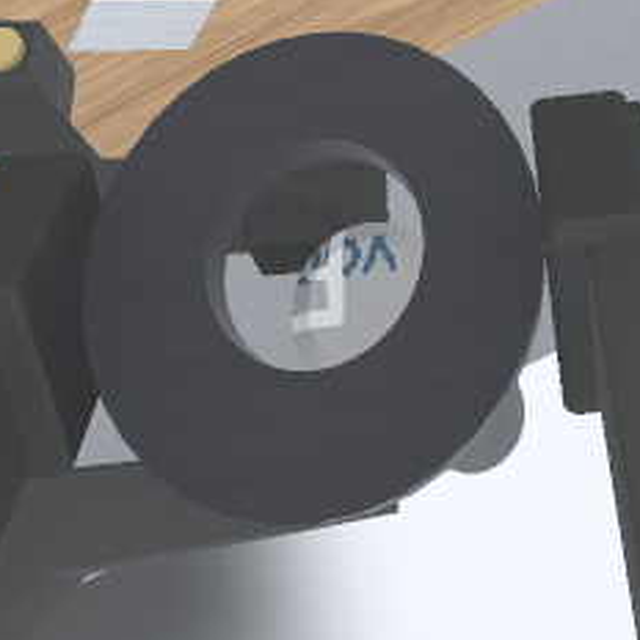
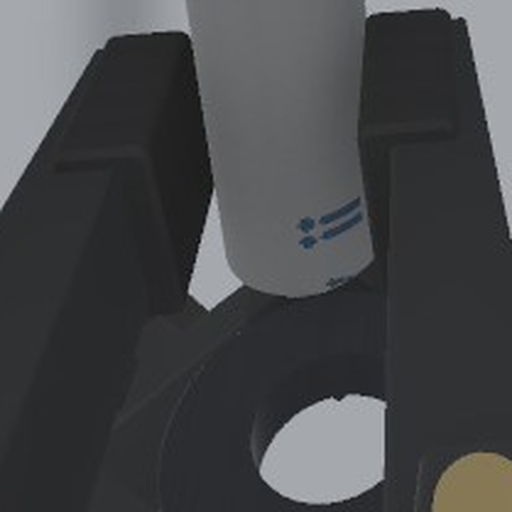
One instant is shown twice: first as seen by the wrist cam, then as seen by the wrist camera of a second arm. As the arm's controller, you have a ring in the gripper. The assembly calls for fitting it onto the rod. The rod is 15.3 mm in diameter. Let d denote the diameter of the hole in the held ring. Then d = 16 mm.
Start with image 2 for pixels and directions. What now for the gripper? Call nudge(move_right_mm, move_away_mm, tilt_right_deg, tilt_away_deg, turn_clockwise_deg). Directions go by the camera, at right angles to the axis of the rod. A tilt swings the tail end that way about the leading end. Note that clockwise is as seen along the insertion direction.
nudge(0.0, 0.2, 0, 0, 0)
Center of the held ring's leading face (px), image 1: [327, 262]
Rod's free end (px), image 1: [368, 302]
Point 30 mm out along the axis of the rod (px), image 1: [301, 232]
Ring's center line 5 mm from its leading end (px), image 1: [315, 249]
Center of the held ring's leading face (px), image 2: [333, 422]
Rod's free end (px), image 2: [310, 249]
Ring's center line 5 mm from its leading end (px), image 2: [339, 463]
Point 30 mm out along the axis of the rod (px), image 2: [345, 508]
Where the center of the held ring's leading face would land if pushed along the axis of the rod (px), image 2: [310, 251]
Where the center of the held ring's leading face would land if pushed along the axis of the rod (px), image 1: [366, 303]
